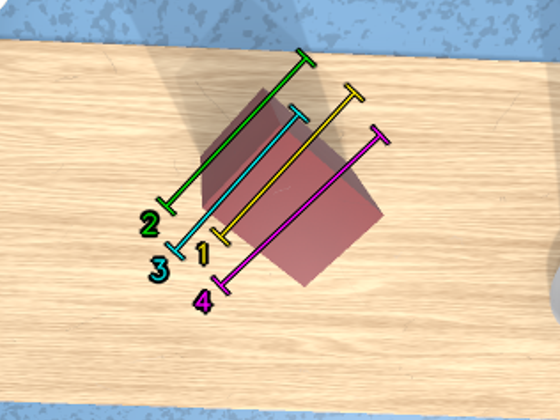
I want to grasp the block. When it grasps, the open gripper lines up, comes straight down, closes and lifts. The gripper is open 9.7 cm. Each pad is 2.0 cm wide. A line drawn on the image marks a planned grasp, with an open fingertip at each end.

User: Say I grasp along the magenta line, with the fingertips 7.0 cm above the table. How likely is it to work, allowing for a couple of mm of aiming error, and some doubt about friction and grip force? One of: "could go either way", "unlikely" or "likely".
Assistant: unlikely
